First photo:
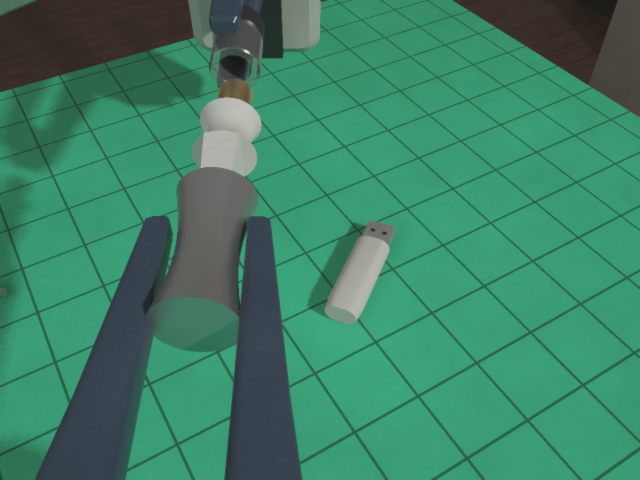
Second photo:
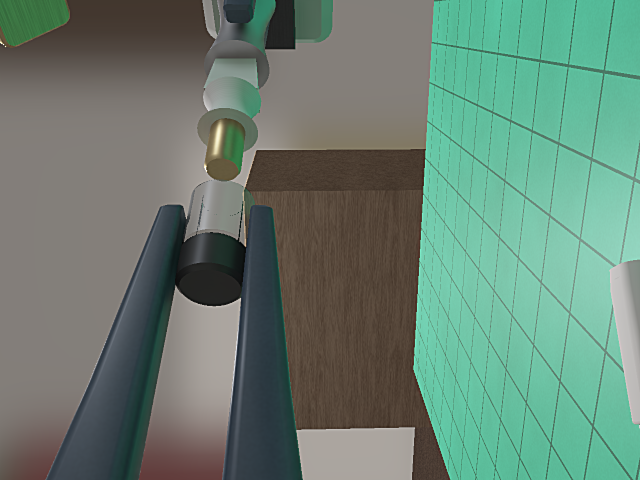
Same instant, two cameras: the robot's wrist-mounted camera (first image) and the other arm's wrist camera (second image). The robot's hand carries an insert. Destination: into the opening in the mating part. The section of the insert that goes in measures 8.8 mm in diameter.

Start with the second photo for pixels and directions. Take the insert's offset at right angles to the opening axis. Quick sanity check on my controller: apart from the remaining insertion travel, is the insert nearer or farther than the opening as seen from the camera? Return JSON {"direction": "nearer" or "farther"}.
{"direction": "farther"}
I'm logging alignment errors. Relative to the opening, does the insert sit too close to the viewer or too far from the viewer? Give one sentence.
It sits too far from the viewer.
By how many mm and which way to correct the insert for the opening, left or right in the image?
1.2 mm right
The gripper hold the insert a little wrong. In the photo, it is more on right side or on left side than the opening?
Left side
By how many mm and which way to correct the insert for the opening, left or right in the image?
1.2 mm right
